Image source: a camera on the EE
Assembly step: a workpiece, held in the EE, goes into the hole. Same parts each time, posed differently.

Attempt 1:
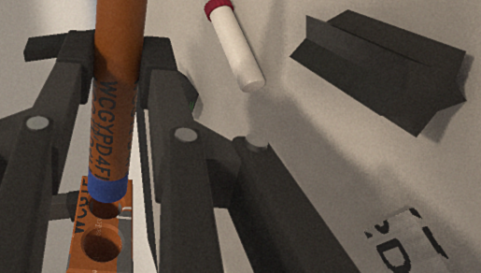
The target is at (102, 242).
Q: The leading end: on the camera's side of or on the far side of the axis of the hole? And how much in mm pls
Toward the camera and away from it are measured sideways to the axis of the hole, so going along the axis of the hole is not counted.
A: 0 mm
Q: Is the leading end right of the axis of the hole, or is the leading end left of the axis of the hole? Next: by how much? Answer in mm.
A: 0 mm
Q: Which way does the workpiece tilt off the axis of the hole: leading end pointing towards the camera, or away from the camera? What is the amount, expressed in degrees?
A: 0 degrees

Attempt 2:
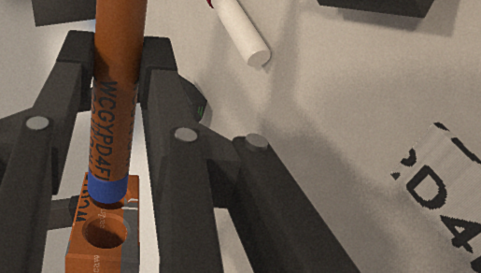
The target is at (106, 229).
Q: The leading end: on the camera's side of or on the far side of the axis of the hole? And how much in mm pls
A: far side, 6 mm
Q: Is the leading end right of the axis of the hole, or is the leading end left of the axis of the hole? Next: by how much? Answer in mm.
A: 0 mm
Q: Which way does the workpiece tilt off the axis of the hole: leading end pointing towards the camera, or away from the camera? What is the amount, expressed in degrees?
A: away, 9 degrees

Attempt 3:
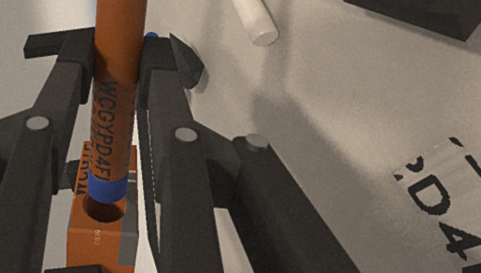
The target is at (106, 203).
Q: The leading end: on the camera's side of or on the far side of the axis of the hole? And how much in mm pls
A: 0 mm
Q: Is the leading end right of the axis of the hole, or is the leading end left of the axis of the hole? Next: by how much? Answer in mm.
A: 0 mm
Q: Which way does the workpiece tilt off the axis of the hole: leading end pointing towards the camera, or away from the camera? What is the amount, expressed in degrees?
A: 0 degrees

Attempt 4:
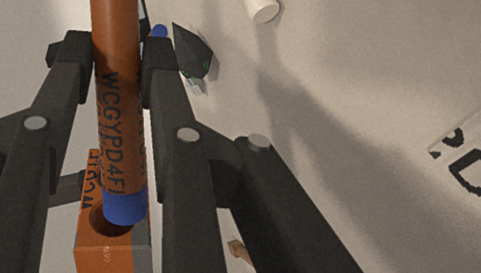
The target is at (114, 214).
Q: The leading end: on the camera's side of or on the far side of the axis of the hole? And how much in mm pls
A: camera's side, 5 mm
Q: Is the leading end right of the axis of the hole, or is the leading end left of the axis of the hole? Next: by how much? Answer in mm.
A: right, 5 mm
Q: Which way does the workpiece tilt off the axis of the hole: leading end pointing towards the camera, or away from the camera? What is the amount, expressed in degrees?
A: towards, 15 degrees

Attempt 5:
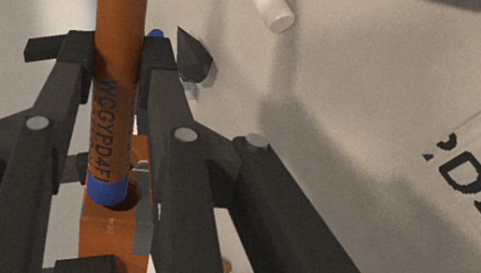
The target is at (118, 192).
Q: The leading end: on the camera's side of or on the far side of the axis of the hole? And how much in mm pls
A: camera's side, 1 mm
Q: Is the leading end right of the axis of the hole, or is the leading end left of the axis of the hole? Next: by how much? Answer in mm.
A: left, 5 mm
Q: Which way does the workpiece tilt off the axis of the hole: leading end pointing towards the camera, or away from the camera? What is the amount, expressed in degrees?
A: towards, 1 degree

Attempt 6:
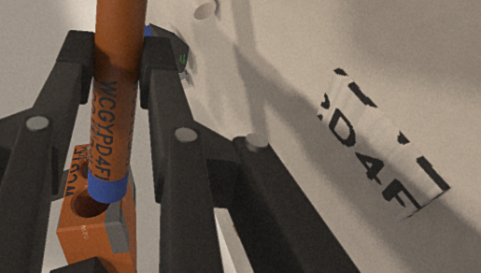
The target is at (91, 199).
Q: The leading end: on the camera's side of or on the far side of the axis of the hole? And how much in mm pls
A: camera's side, 10 mm
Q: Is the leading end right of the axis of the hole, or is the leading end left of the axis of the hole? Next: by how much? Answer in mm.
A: right, 8 mm
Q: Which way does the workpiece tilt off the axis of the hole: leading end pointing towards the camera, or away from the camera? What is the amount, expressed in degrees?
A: away, 4 degrees

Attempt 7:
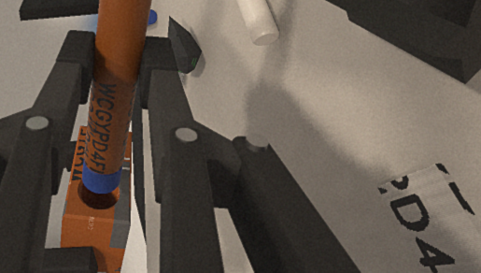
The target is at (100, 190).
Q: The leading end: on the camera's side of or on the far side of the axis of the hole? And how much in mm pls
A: 0 mm
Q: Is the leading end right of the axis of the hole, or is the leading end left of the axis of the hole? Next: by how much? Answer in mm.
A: 0 mm
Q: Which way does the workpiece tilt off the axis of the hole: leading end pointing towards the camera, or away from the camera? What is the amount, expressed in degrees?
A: 0 degrees
